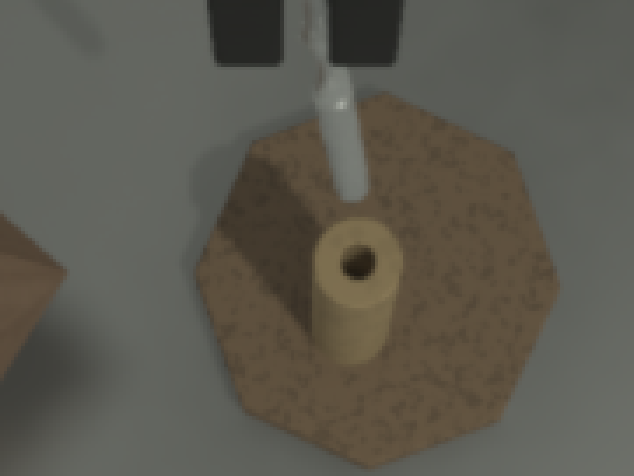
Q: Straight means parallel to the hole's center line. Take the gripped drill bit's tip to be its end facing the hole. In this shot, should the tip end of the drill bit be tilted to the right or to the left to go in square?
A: It should be tilted to the left.
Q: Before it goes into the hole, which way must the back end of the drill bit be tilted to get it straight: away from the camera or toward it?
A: The back end must be tilted 2° toward the camera.
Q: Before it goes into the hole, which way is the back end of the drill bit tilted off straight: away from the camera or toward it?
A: The back end is tilted 2° away from the camera.
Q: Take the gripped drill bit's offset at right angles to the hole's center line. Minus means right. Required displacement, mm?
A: -1.9 mm
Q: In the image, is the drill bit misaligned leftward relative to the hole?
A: Yes
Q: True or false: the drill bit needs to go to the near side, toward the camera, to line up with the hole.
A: False
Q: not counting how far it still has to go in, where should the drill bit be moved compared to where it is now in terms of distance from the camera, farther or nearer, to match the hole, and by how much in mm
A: farther, 2.3 mm
